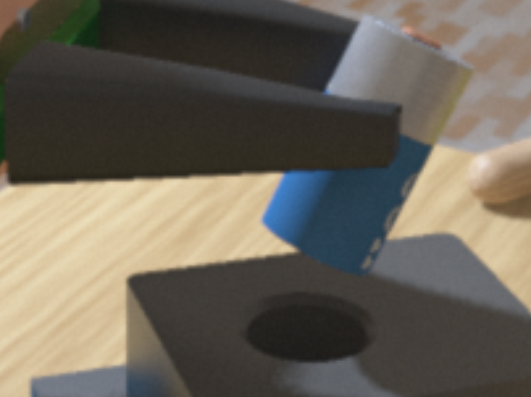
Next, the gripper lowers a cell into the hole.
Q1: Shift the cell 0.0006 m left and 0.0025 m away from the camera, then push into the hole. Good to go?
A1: No. That move goes the wrong way. Tilt the cell's tail end 23.9° left and 15.8° towards the camera, pivoting on its tip. Shift the cell 0.0006 m left and 0.0025 m towards the camera. Then push it straight in.
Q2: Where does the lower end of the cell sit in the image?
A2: [314, 247]
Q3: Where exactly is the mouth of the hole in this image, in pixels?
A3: [307, 326]
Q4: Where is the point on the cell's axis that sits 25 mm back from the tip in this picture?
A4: [366, 145]
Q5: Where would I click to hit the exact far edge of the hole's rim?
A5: [308, 296]
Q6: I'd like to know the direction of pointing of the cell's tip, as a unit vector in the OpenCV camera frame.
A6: [-0.44, 0.88, 0.15]
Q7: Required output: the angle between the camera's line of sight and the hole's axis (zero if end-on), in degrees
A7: 60.0
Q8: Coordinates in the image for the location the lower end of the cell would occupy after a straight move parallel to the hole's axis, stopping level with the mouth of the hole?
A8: [310, 320]
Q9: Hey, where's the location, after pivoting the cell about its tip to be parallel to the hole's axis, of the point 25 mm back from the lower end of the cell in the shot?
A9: [319, 141]
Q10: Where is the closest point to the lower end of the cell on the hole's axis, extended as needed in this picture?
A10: [311, 252]
